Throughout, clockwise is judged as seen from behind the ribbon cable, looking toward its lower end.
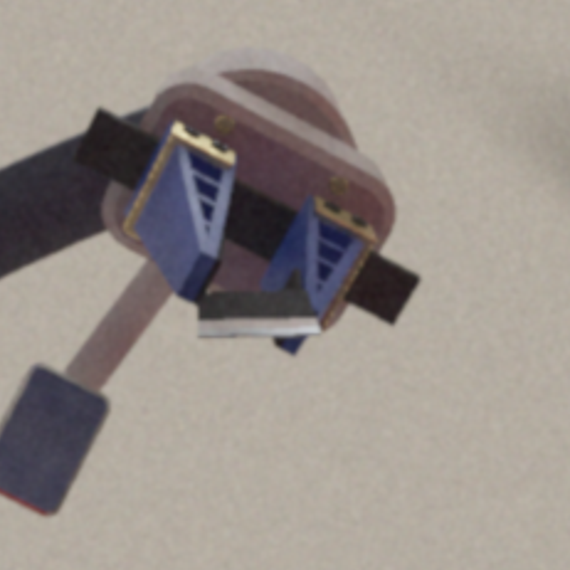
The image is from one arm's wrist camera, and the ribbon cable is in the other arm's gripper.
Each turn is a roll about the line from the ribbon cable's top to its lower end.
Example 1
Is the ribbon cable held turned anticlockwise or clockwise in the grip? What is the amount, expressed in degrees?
clockwise, 29°

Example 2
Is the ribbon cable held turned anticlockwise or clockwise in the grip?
clockwise
